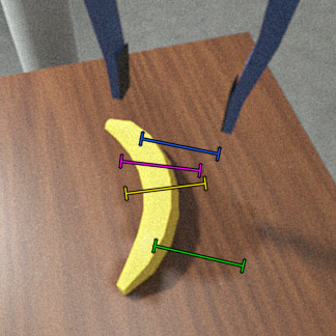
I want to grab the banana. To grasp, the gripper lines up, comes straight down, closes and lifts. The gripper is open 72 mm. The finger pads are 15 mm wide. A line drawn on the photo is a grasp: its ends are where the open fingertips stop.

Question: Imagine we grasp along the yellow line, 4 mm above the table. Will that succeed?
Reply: Yes.
